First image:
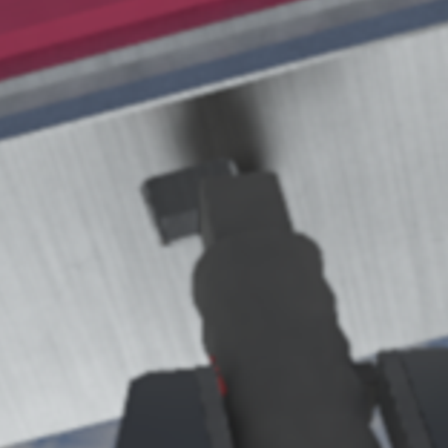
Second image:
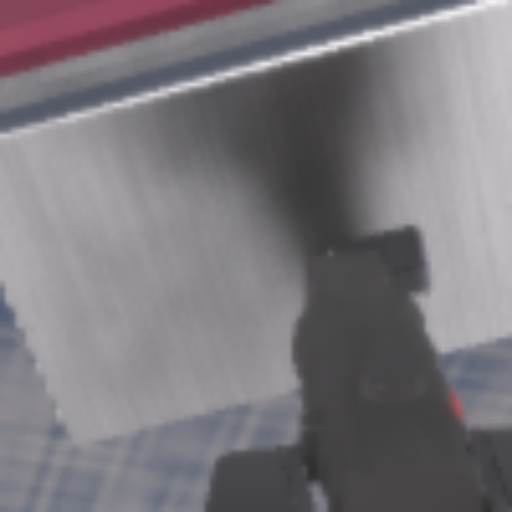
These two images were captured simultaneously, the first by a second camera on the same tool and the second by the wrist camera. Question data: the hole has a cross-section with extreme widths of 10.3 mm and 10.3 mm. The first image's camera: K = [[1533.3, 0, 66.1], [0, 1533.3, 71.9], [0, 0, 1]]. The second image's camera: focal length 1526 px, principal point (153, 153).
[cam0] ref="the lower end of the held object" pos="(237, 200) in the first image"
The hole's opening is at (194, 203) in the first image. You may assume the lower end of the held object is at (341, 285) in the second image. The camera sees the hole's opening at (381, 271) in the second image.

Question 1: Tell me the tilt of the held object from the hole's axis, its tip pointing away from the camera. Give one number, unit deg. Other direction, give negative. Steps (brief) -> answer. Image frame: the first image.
If it were straight, the held object would be seen about 41° from end-on
It's seen about 47° from end-on
Its tail end leans 47 - 41 = 6° away from the camera, so its tip points toward the camera
So: -6
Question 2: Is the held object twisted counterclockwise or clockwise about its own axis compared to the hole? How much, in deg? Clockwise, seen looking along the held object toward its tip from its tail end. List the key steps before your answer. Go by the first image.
Across its tip, its midline runs from (200, 204) to (274, 197)
Matched to the hole, that would run from (200, 209) to (273, 191)
So it's rolled about 13° clockwise
So: 13 deg clockwise
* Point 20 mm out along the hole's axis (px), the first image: (222, 324)
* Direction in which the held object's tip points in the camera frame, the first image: [-0.10, -0.65, 0.76]
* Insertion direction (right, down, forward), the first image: [-0.08, -0.56, 0.82]
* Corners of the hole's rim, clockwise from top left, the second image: (329, 249), (416, 226), (431, 292), (346, 314)
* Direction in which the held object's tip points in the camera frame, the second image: [-0.05, -0.47, 0.88]
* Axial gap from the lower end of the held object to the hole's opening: 1.0 mm
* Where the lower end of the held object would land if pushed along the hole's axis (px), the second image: (340, 279)
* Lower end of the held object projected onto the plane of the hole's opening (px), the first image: (235, 195)
